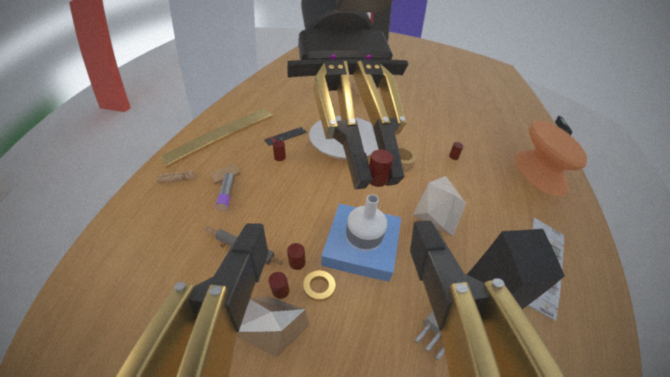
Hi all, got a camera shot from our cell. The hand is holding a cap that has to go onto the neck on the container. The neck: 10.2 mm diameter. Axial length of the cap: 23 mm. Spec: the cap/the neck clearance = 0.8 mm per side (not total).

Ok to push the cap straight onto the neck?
Yes. It's lined up and straight, so slide it straight on.

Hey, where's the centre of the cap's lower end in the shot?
(377, 179)

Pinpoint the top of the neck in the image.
(372, 198)

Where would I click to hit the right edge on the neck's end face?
(378, 200)

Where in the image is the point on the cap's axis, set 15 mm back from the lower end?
(380, 164)

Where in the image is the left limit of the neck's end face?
(366, 197)

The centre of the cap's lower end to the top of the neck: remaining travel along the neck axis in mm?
21 mm

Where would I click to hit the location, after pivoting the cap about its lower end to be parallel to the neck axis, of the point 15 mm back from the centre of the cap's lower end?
(380, 164)

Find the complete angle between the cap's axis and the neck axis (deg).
0

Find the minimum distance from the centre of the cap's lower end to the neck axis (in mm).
0
